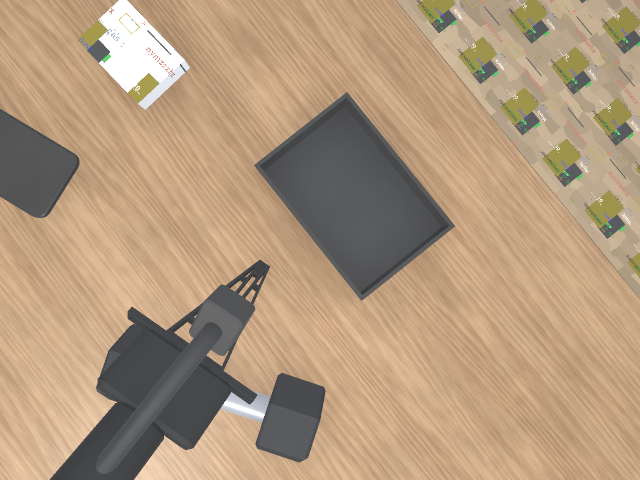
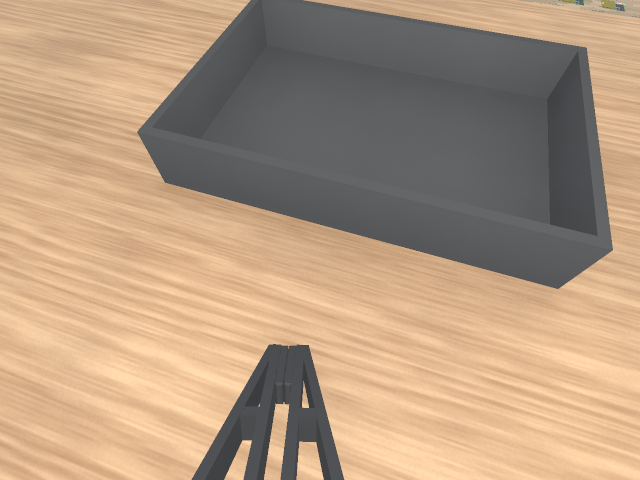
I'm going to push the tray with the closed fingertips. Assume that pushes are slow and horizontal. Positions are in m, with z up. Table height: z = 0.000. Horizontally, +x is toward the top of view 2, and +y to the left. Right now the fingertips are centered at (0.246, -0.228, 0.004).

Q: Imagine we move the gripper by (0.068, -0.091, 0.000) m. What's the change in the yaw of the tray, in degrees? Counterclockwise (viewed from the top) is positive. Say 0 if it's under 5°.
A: 23
